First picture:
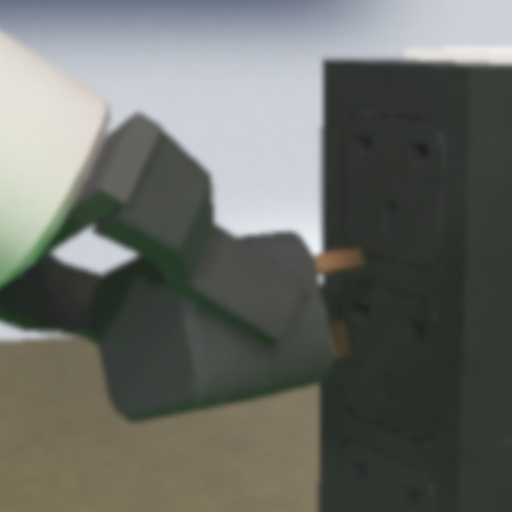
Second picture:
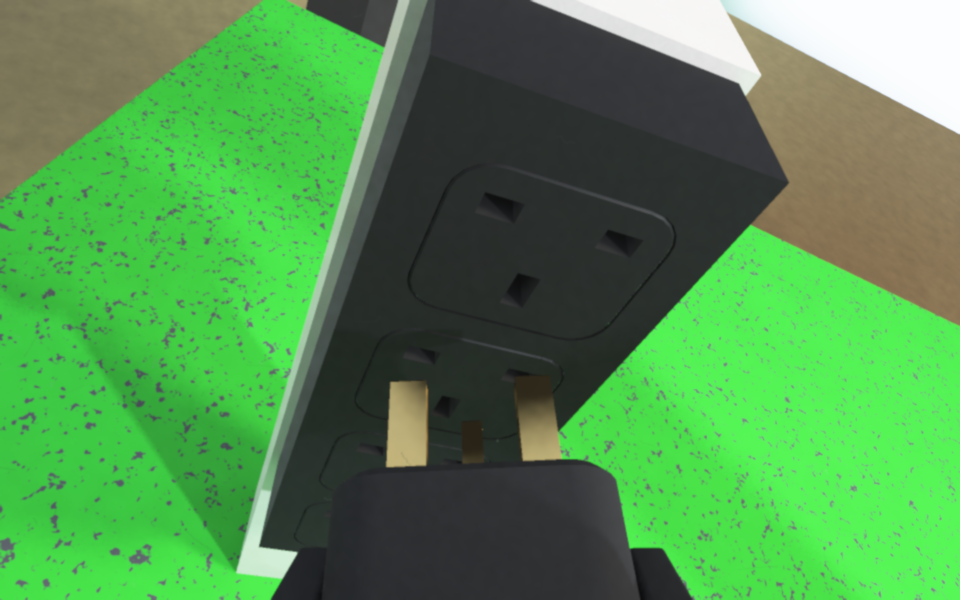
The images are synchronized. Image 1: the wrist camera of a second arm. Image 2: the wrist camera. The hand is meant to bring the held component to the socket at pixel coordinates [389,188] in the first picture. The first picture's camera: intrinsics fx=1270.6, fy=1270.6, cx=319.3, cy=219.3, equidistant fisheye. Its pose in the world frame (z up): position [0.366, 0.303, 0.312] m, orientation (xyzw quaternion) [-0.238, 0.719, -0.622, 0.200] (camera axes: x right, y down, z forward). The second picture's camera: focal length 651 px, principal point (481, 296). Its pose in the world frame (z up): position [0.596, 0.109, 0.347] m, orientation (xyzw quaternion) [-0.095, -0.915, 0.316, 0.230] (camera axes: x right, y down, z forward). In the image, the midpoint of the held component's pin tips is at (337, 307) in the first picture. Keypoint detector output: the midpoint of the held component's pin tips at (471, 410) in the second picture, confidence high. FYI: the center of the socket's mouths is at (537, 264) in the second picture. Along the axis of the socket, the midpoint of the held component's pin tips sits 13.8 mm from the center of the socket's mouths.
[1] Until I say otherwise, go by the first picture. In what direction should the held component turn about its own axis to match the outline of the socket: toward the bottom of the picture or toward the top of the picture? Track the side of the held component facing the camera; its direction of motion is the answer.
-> Down
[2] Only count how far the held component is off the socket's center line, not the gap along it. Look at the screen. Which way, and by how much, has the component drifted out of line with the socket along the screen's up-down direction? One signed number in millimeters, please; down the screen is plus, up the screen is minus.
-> +27 mm
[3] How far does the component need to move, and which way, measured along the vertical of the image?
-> 27 mm toward the top
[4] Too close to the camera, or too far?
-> Too far.
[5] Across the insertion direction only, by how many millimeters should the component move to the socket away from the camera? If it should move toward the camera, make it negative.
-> -8 mm
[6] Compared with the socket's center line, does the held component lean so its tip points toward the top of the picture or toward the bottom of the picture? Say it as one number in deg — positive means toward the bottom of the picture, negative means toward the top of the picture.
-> -0.7
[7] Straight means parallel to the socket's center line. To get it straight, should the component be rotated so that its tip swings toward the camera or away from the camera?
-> Toward the camera
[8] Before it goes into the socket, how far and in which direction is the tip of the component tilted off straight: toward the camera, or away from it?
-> 3.0° away from the camera
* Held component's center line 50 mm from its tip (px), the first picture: (155, 335)
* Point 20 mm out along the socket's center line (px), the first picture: (320, 193)
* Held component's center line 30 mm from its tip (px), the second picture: (478, 571)
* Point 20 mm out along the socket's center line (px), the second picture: (544, 355)
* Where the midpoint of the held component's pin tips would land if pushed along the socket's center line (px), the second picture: (471, 352)
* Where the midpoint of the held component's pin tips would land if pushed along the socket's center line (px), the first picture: (383, 301)
